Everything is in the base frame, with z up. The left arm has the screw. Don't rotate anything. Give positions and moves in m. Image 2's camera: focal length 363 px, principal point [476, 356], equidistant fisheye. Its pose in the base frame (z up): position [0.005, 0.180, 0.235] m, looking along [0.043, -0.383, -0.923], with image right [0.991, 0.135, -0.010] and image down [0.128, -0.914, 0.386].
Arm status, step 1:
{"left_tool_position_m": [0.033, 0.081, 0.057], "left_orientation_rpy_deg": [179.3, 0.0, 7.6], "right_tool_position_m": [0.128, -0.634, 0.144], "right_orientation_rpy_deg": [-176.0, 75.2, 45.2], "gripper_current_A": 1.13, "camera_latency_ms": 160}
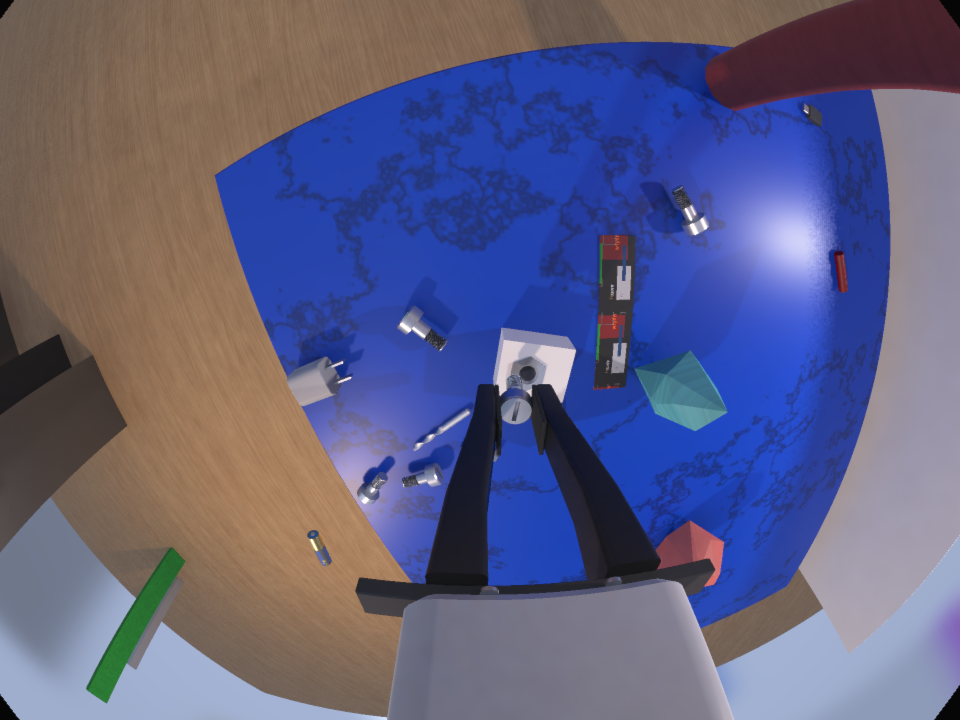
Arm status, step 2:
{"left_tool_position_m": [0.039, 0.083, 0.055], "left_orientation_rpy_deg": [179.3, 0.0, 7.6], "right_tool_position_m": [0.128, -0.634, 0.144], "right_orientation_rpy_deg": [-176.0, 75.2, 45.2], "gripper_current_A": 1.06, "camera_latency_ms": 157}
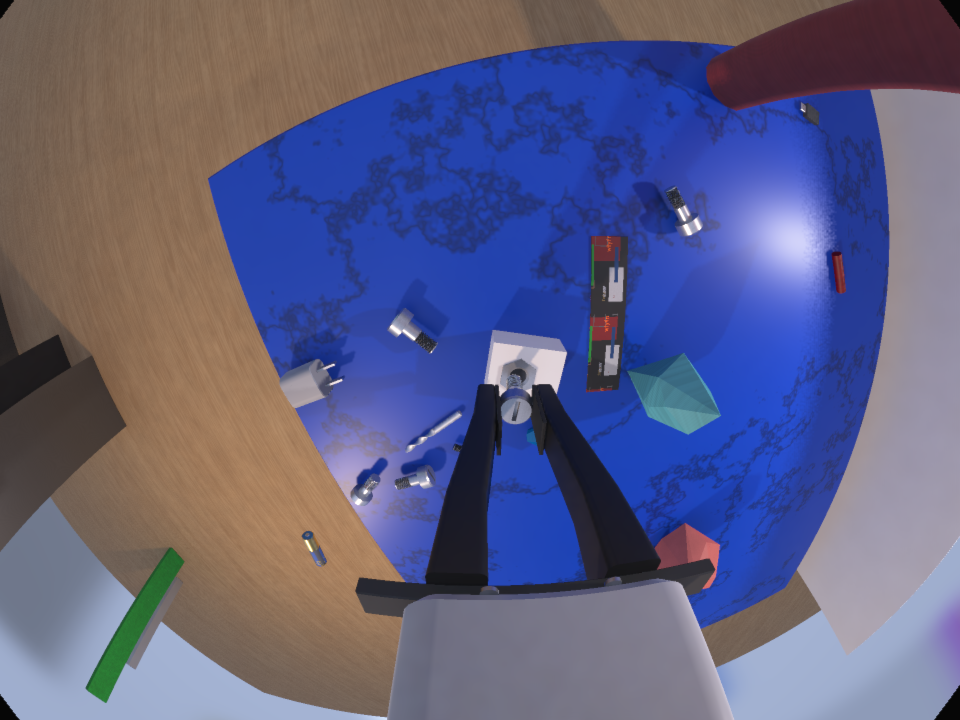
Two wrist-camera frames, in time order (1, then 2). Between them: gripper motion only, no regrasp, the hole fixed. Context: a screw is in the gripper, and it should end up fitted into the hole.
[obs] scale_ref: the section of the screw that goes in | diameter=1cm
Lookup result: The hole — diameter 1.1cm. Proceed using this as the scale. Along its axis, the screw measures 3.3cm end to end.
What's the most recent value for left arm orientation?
[179.3, 0.0, 7.6]
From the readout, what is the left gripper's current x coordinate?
0.039 m
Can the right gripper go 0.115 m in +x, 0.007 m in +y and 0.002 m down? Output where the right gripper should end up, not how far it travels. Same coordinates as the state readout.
[0.243, -0.627, 0.142]
